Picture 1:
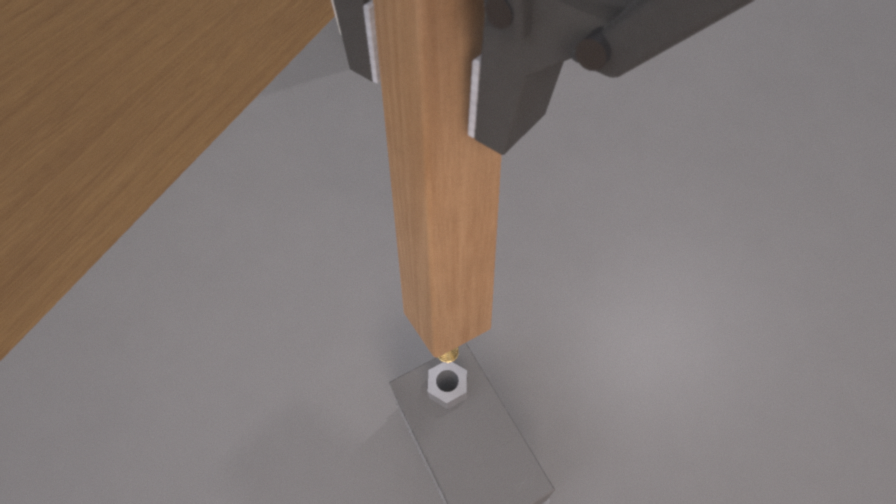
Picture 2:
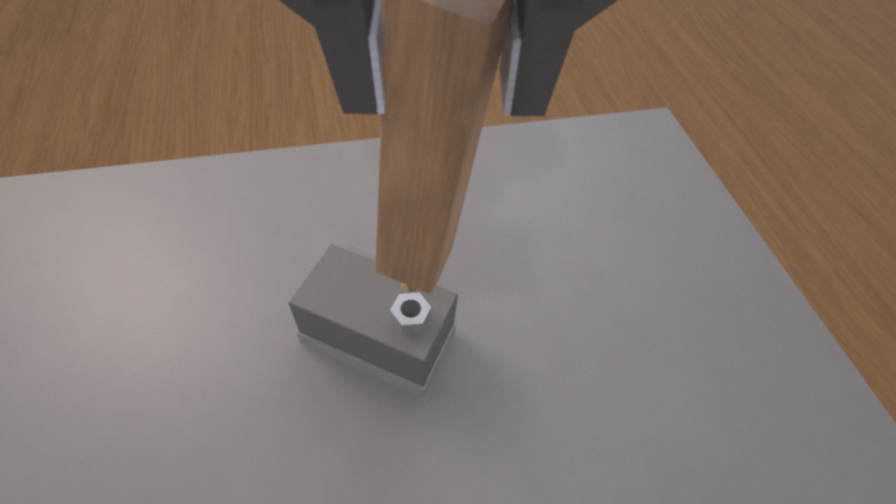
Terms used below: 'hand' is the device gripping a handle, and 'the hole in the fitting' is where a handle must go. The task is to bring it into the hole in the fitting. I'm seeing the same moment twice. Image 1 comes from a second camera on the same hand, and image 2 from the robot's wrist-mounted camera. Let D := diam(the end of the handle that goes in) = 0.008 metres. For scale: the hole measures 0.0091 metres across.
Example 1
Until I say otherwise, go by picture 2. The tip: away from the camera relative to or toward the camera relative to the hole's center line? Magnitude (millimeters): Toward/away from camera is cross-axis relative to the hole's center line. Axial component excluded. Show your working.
Picture 2: tip at [410, 282], hole at [410, 308]
Picture 1: tip at [447, 353], hole at [447, 380]
Let g be the gap along the axis, d the offset away from picture 2's camera, and s the offset to the right in picture 2
s ≈ 0.0 mm
In picture 2 it looks 10.0 mm out along the axis: 0.5 g + 0.87 d = 10.0
In picture 1 it looks 9.5 mm out along the axis: 0.33 g - 0.67 d + 0.66 s = 9.5
Solving: g = 24.1 mm, d = -2.3 mm
Answer: toward, 2.3 mm
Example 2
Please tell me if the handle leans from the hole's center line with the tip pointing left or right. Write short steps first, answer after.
Tip at [410, 282]
50 mm back along its center line: [420, 216]
If it were straight, that would be at [411, 196]
The difference has a component of 9.5 px right
At about 3.23 px/mm, that's 9.5 / 3.23 = 2.9 mm
Its rear end leans asin(2.9 / 50) = 3° that way, so its tip points left
Answer: left
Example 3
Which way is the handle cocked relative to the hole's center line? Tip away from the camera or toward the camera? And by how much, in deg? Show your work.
Tip at [410, 282]
50 mm back along its center line: [420, 216]
If it were straight, that would be at [411, 196]
The difference has a component of 17.9 px toward the camera
At about 2.44 px/mm, that's 17.9 / 2.44 = 7.3 mm
Its rear end leans asin(7.3 / 50) = 8° that way, so its tip points away from the camera
Answer: away, 8°
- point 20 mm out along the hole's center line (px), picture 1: [444, 362]
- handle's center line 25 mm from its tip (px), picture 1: [446, 313]
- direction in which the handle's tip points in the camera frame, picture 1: [0.01, 0.67, 0.74]
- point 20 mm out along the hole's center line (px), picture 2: [410, 283]
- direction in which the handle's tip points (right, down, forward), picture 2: [-0.12, 0.46, 0.88]
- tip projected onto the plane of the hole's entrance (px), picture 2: [410, 313]
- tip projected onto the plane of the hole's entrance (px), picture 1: [450, 376]
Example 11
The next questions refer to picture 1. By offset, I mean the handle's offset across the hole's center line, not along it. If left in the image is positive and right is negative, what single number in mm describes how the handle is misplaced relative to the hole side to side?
-1.6 mm
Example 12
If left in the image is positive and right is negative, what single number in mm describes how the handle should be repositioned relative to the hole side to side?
+1.6 mm
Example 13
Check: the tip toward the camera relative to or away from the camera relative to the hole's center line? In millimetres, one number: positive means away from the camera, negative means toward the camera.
+1.7
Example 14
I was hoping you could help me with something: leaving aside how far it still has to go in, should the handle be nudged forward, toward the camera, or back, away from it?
forward
